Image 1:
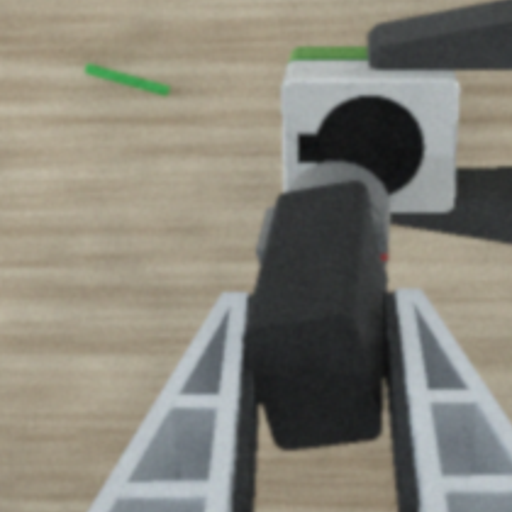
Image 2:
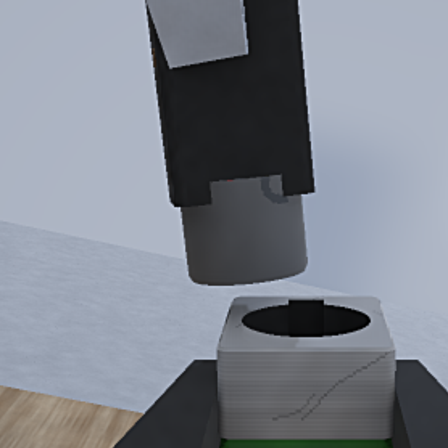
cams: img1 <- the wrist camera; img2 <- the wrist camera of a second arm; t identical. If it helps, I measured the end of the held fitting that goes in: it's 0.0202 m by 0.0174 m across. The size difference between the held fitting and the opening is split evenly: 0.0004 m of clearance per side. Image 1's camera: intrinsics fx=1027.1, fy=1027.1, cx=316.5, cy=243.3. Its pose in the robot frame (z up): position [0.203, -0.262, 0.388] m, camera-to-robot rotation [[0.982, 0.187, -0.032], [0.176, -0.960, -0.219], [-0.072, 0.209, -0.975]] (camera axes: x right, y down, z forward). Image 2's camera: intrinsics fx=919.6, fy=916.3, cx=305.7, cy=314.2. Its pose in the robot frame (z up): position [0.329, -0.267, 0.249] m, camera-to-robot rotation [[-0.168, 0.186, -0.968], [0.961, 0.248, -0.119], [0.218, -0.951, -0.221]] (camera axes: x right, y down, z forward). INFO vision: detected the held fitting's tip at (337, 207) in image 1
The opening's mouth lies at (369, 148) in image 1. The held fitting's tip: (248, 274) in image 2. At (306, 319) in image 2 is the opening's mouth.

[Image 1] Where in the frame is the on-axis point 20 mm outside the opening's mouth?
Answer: (370, 193)
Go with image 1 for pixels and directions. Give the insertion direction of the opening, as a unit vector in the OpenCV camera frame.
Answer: [0.04, -0.42, 0.91]
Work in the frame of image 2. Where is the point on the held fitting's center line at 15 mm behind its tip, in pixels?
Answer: (237, 170)
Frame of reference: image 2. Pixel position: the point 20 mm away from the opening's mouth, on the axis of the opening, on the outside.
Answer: (306, 177)
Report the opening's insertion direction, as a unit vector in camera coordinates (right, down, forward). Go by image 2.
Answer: [0.00, 0.97, 0.26]
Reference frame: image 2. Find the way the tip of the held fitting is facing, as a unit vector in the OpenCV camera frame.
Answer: [0.09, 0.97, 0.21]
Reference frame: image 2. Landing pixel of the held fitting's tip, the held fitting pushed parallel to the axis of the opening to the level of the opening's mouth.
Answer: (249, 310)
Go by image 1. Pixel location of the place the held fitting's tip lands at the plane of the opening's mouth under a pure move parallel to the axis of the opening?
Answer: (338, 195)
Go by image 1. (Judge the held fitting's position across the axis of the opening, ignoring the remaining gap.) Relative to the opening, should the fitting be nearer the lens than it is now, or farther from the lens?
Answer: Nearer
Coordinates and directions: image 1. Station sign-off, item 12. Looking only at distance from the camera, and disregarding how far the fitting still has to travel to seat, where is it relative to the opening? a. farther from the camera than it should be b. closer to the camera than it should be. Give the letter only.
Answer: a
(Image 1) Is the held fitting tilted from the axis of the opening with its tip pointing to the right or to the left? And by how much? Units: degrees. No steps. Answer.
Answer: 2.2° right
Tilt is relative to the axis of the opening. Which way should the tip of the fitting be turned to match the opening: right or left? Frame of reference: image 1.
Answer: Left
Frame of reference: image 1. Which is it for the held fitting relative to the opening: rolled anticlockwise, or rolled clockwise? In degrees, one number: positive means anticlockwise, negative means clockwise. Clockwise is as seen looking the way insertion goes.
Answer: 11.9
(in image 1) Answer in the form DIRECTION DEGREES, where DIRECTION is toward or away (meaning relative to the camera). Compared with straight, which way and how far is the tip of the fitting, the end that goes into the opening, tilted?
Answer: toward 5.3
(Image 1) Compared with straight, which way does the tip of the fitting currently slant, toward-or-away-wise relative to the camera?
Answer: Toward the camera
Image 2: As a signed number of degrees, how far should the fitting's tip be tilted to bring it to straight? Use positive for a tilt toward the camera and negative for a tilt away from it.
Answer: -2.5°
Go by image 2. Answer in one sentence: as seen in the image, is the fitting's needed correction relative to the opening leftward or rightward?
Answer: Its needed correction is rightward.
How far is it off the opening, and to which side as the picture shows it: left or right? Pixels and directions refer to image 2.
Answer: 8.1 mm to the left
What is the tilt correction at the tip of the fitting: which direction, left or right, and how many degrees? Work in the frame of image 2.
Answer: Left, 5.1°
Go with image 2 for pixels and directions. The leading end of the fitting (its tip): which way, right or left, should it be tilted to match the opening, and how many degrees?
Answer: Left, 5.1°
